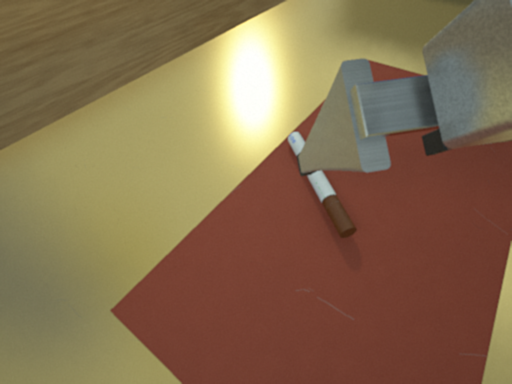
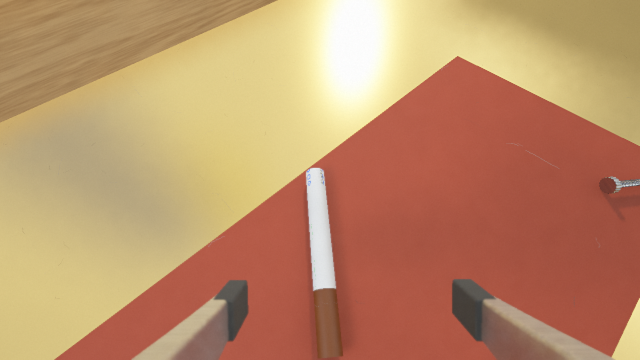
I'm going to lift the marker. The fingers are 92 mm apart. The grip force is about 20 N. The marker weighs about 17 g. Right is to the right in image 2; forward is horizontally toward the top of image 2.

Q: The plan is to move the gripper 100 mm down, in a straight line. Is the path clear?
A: No

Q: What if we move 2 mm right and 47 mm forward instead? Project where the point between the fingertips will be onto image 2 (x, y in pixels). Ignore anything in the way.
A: (348, 203)

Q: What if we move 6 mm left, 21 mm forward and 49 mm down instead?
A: (333, 274)
